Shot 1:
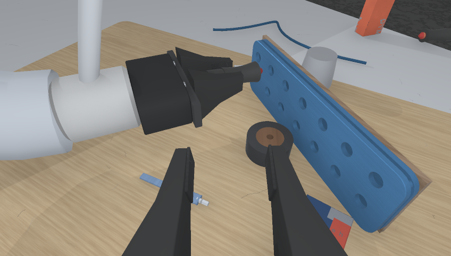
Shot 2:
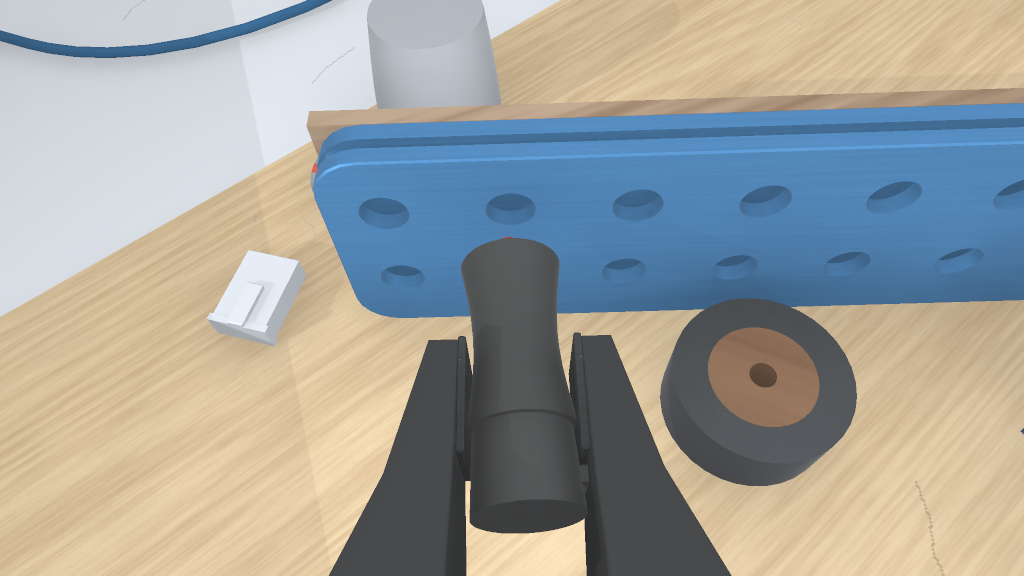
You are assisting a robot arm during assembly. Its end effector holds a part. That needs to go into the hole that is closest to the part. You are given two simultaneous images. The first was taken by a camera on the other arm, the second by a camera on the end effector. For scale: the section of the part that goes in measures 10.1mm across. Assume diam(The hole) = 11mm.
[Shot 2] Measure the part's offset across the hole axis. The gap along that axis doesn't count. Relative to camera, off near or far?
Near
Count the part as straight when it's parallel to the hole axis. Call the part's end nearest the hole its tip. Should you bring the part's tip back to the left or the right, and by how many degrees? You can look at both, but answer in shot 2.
The right, 2°
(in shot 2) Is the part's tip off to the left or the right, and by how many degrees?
The left, 2°
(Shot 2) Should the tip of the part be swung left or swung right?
It should be swung right.
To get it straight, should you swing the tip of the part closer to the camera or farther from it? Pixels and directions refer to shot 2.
closer
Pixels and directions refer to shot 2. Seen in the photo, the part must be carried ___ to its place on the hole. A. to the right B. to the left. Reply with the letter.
A
